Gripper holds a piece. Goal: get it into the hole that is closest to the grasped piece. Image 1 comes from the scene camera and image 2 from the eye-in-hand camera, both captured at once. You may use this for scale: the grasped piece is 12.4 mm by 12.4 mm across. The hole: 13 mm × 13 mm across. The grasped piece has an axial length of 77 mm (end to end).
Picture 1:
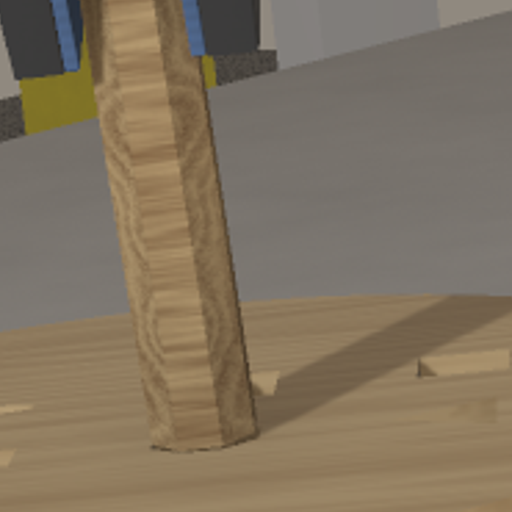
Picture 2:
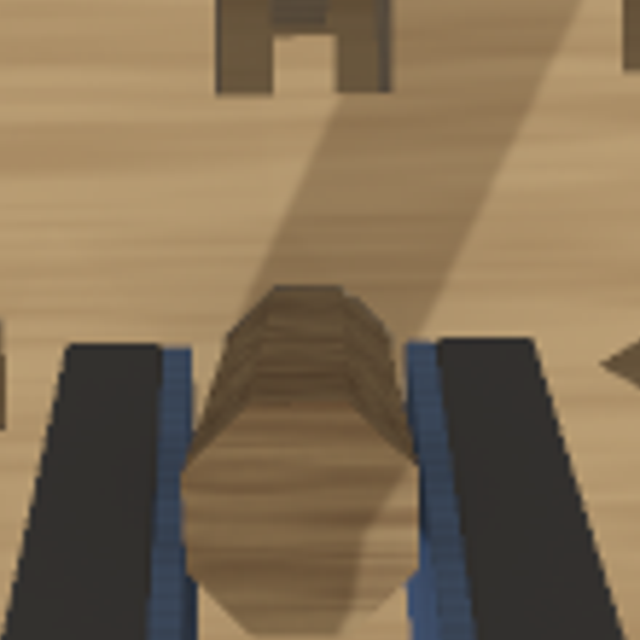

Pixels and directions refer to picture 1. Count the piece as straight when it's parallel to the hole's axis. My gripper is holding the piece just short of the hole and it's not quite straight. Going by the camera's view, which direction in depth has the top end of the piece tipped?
Toward the camera
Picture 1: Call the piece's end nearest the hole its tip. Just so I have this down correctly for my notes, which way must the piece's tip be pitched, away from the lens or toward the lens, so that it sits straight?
Toward
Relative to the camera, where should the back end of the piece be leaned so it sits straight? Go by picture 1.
Away from the camera
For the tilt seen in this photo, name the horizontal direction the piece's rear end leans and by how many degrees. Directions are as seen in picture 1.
Left, 2°
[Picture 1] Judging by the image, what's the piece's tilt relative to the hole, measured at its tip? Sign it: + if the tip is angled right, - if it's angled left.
2°
